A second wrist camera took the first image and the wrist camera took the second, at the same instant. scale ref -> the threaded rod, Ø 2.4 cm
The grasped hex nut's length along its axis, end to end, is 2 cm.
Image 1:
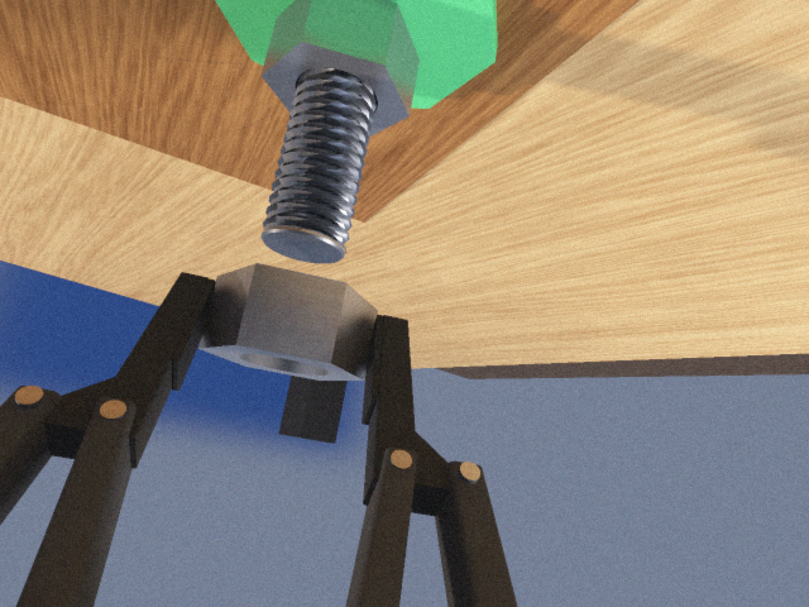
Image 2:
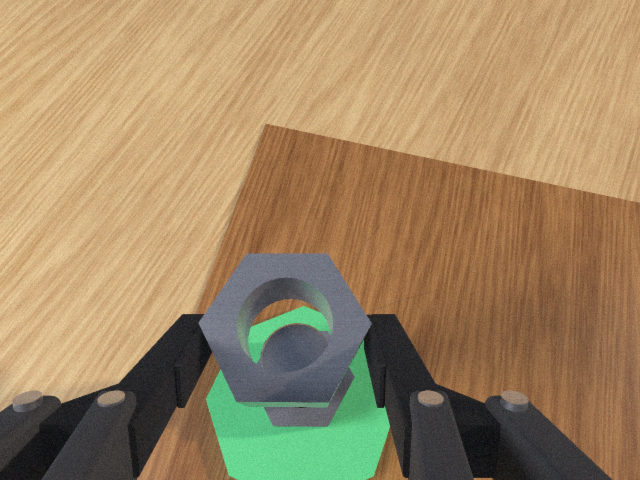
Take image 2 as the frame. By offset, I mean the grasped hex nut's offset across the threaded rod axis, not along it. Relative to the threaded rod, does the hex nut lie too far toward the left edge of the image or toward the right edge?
It lies too far toward the left edge.
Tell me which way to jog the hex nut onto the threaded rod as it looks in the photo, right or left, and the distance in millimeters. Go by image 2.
Right, 2 millimeters
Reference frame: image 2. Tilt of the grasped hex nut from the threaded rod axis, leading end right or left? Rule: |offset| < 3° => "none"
none
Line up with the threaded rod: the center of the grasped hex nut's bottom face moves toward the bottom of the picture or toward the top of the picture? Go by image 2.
down
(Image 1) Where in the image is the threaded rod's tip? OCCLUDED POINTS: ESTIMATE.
(302, 248)
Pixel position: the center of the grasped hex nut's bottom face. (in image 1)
(299, 292)
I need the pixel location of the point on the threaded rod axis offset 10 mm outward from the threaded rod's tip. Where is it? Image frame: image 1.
(295, 283)
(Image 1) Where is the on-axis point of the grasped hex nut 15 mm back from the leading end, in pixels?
(288, 345)
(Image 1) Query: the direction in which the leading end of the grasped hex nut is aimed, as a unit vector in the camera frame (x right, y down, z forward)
[0.16, -0.95, 0.25]
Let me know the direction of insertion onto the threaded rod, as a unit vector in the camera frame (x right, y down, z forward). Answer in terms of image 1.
[0.16, -0.95, 0.25]
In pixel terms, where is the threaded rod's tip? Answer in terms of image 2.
(296, 358)
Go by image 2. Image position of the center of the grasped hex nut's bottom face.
(289, 338)
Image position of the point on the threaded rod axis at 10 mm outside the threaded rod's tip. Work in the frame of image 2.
(295, 352)
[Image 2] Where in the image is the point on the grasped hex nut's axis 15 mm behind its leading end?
(286, 327)
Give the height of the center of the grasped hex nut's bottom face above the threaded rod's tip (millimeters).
11
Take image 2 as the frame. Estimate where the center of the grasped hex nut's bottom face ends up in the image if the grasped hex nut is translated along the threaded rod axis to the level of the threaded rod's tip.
(291, 345)
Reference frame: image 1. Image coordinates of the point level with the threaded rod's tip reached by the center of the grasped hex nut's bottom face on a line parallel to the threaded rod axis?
(308, 254)
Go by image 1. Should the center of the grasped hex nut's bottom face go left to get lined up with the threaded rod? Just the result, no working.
yes
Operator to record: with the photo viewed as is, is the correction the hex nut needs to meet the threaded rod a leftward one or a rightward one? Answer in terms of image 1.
Leftward
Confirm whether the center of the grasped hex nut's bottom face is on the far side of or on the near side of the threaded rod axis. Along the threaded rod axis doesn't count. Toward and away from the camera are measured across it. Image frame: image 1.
far side
